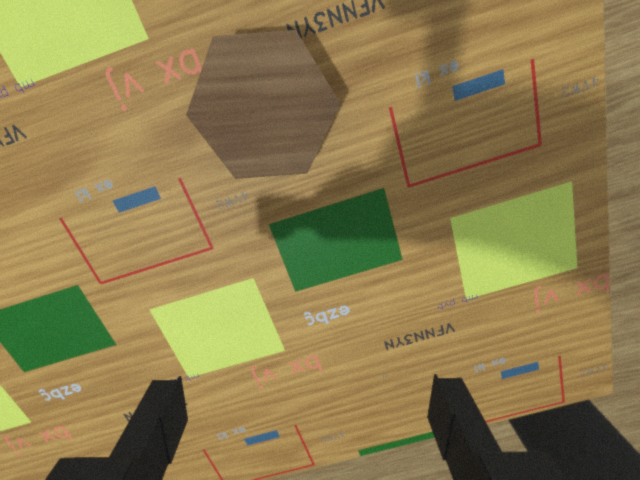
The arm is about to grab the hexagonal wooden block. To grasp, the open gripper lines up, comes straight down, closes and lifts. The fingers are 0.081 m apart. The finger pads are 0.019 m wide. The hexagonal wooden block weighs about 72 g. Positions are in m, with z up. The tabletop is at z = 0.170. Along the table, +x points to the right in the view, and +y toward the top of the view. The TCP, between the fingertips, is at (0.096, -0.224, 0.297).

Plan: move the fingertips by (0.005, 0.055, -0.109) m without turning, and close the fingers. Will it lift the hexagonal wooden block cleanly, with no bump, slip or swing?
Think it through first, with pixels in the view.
Open fingertips: (243, 170) and (388, 171)
Their height above the table: 0.018 m
Way in: a finger hits the hexagonal wooden block at (239, 178).
Answer: No.
